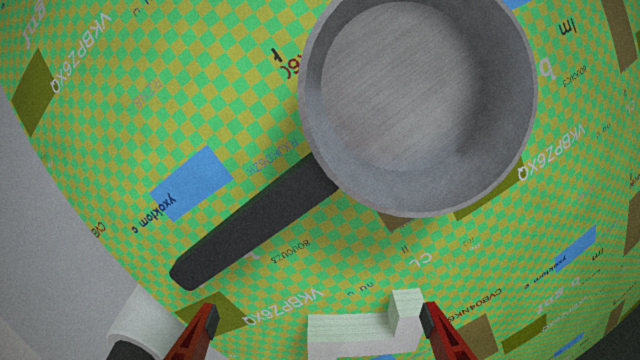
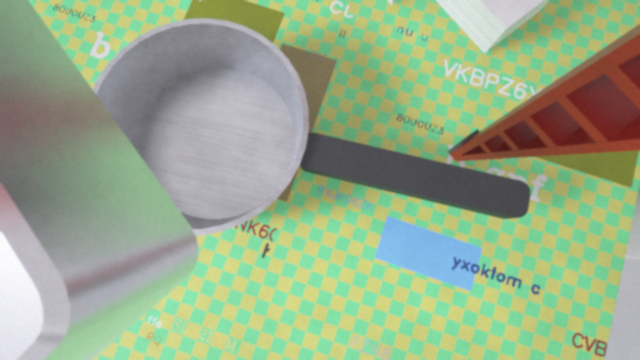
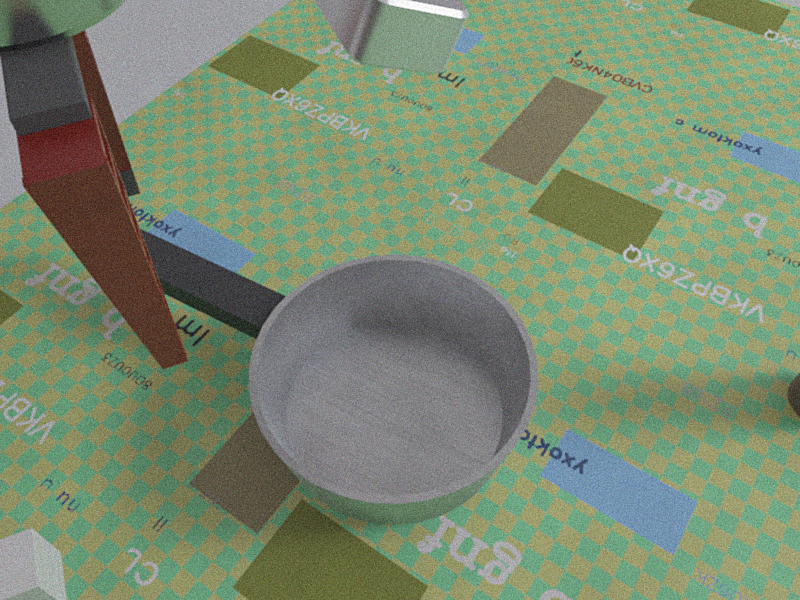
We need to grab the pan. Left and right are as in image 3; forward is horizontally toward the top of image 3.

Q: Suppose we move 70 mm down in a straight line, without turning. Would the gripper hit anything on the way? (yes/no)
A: yes
